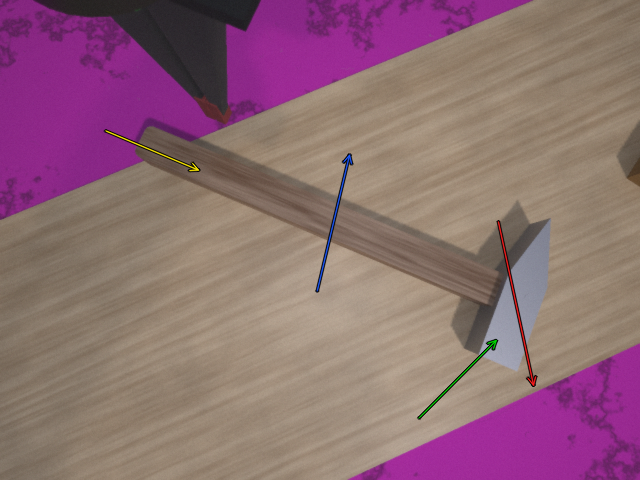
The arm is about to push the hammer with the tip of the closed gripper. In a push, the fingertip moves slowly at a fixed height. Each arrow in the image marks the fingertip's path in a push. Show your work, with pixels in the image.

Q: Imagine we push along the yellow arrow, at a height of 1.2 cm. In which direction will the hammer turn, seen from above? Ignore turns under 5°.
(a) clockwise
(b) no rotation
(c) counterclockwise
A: Center of mass: (480, 289)
Path: (105, 130) to (198, 169)
The line of the push goes through the center of mass.
That leaves almost no lever to turn it.
Answer: b
